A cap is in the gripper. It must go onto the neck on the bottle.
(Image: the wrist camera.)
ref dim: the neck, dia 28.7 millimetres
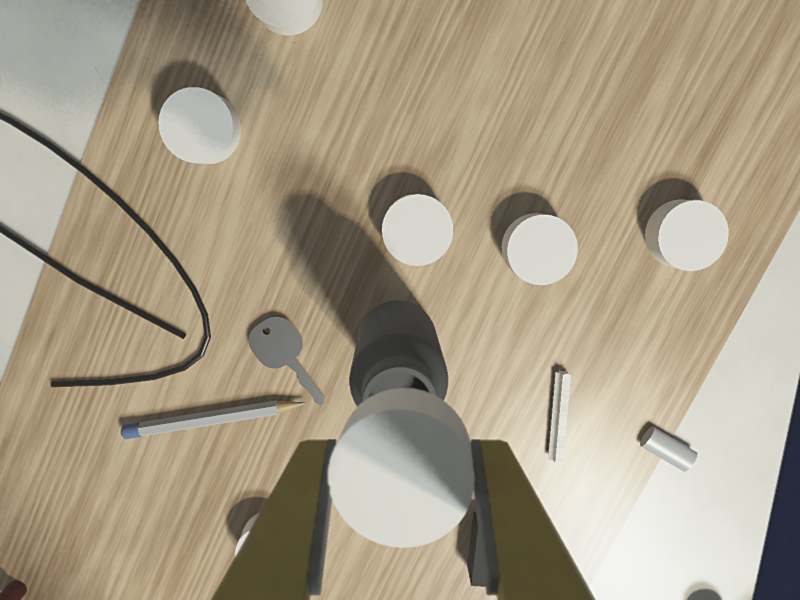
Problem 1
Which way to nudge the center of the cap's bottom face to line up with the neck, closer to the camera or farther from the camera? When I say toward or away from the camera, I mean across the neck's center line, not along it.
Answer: farther

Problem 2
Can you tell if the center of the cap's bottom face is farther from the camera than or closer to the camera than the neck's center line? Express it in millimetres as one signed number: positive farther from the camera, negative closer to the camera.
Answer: -12

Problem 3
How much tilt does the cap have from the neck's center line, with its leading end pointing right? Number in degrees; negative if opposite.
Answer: 5

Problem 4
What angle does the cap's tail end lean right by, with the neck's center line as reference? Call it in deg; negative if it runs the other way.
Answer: -5

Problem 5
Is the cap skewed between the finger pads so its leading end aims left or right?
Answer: right

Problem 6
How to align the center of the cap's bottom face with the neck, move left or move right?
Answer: left
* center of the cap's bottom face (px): (405, 451)
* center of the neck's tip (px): (399, 403)
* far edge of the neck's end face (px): (401, 438)
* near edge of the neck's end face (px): (398, 367)
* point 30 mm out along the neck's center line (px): (400, 435)
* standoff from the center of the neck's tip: 68 mm
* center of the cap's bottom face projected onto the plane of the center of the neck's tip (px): (401, 372)
